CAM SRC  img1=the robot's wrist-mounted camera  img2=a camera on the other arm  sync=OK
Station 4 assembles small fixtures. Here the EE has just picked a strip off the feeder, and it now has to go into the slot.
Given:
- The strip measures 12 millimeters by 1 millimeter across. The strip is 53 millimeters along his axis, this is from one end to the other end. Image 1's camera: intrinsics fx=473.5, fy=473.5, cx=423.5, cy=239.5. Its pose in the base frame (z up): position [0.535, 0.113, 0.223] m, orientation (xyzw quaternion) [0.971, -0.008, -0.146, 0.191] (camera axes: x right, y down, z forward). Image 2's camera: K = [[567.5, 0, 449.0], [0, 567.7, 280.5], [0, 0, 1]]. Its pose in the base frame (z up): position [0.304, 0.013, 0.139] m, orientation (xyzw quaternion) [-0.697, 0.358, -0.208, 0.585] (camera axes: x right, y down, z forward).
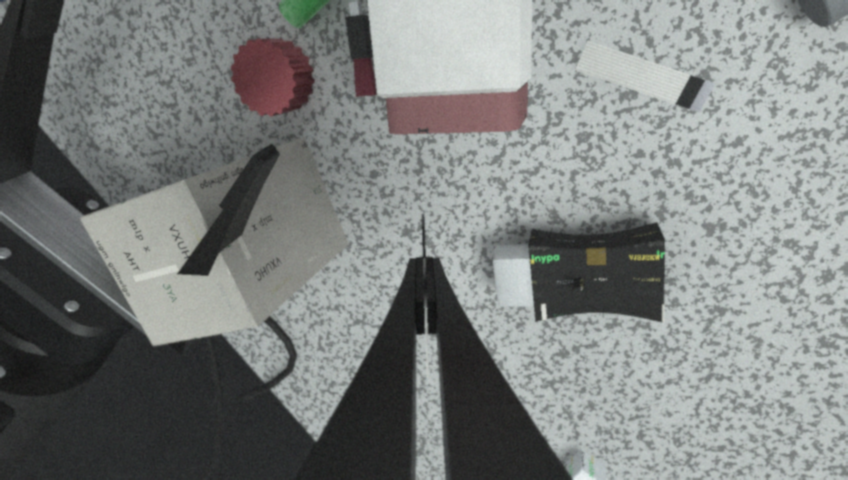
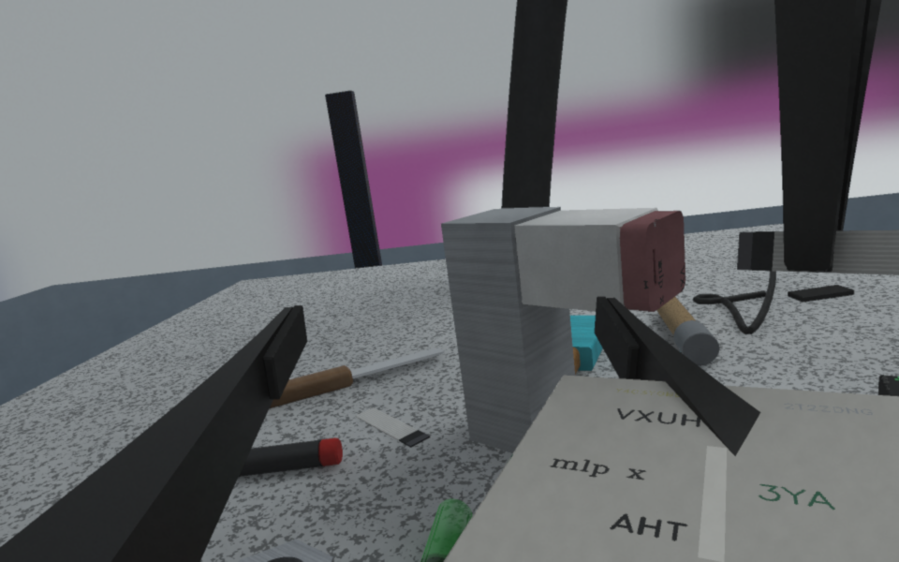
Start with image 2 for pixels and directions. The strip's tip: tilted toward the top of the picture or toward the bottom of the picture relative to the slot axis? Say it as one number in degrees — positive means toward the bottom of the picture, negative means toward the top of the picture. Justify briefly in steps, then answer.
Tip at (738, 250)
30 mm back along its center line: (853, 252)
If it were straight, that would be at (854, 253)
The difference has a component of 1.1 px toward the top of the picture
At about 3.58 px/mm, that's 1.1 / 3.58 = 0.3 mm
Its tail end leans asin(0.3 / 30) = 1° that way, so its tip points toward the bottom of the picture
=> 1

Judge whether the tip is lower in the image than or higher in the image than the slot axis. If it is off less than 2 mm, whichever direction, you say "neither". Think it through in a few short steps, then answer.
Tip at (738, 250), slot at (655, 267)
Gap along the axis ≈ 27.3 mm
Pushed straight in, it lands at (653, 249)
Its miss has a component of 18.3 px toward the top of the picture
Scale that way ≈ 2.86 px/mm
Offset = 18.3 / 2.86 = 6.4 mm
=> higher

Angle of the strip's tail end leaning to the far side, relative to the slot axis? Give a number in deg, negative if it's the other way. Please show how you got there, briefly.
If it were straight, the strip would be seen about 75° from end-on
It's seen about 72° from end-on
Its tail end leans 75 - 72 = 3° to the near side, so its tip points to the far side
=> -3

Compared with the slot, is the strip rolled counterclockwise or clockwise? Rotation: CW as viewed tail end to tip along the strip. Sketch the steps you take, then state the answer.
Across its tip, its midline runs from (737, 269) to (739, 231)
Matched to the slot, that would run from (739, 269) to (737, 232)
So it's rolled about 17° clockwise
=> clockwise

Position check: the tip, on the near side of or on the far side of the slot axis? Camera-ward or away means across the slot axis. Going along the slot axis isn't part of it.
near side

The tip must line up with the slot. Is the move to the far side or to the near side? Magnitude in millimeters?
far side, 1.9 mm
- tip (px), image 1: (423, 219)
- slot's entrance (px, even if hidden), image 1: (423, 124)
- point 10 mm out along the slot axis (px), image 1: (426, 158)
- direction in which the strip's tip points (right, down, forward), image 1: [-0.03, -0.93, -0.36]
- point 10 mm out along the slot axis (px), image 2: (684, 268)
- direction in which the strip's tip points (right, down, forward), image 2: [-0.71, -0.05, 0.70]
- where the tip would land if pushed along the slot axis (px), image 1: (416, 128)

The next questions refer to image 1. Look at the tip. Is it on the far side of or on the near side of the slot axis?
near side

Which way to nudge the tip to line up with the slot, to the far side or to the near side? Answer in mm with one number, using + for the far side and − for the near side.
6.3

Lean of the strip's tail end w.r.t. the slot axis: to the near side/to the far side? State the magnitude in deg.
0°

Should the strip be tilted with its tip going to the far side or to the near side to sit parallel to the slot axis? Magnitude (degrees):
0°
